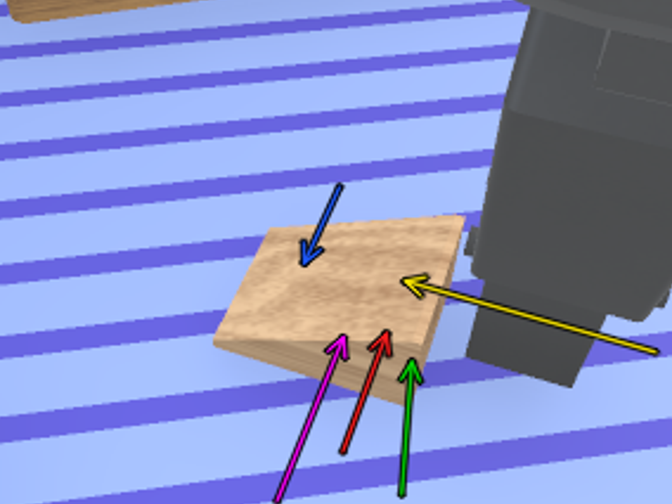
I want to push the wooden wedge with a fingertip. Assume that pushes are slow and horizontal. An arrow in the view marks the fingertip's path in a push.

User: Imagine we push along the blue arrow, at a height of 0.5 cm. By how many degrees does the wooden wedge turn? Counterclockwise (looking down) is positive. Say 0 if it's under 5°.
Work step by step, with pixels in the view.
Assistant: The push goes from (339, 186) to (304, 262).
In the view, it goes mostly down.
The center of mass is at (361, 301). Projected to the push's height, it's at (360, 310).
The push's line passes left of the center of mass.
Pushing down, left of the center of mass, turns it counterclockwise.
Answer: 17
